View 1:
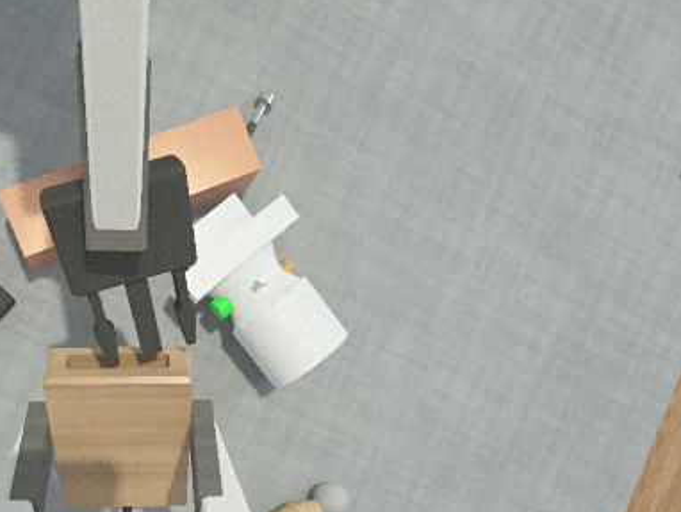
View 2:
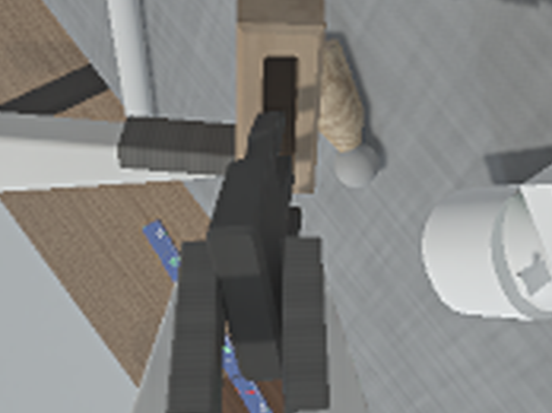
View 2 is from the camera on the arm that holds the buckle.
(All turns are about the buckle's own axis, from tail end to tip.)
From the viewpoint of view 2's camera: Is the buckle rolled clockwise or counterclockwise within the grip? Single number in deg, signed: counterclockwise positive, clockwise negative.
7
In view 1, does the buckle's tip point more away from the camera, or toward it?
away
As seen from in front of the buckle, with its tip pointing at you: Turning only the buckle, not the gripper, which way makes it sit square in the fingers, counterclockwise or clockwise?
counterclockwise
